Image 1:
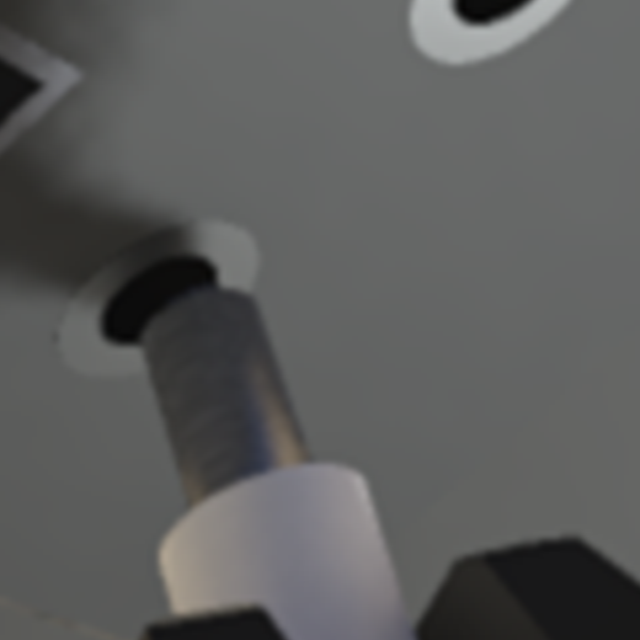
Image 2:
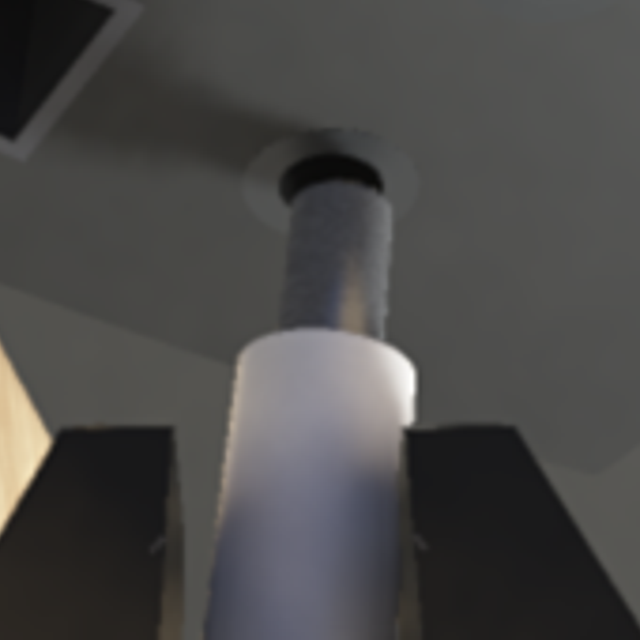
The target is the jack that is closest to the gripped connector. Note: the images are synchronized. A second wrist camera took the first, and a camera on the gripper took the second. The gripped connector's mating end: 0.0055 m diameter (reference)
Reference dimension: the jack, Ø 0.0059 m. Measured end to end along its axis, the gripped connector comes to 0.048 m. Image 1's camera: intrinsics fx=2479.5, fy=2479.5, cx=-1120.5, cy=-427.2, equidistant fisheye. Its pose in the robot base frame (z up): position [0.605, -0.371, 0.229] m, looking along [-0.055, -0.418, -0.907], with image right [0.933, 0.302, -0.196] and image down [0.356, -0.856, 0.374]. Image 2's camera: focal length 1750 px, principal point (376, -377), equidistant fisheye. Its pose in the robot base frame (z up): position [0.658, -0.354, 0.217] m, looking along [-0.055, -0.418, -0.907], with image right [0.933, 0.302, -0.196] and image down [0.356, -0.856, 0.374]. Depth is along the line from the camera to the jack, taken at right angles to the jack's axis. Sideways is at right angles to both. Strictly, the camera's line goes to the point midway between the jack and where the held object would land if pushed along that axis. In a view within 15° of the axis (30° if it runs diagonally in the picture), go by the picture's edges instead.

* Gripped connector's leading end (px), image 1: (195, 313)
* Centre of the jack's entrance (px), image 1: (158, 300)
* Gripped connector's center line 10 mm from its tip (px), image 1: (257, 506)
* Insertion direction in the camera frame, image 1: [-0.04, -0.52, 0.85]
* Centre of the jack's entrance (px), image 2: (330, 186)
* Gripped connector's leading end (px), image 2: (343, 199)
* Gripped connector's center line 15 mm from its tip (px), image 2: (319, 441)
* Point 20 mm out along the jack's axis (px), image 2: (340, 493)
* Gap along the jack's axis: 2 mm
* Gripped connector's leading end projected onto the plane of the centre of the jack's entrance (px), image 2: (342, 174)
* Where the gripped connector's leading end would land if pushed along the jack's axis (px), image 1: (178, 282)

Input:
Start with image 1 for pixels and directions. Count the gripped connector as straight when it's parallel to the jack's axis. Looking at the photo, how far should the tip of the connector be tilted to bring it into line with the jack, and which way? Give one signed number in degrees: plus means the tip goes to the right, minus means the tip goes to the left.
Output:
-8°

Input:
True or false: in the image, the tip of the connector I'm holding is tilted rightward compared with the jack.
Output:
True

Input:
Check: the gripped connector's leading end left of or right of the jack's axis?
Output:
Right

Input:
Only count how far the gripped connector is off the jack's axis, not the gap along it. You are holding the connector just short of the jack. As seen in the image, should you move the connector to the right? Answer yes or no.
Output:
No

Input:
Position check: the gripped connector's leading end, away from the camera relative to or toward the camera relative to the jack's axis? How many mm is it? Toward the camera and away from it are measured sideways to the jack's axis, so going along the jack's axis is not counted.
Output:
0 mm
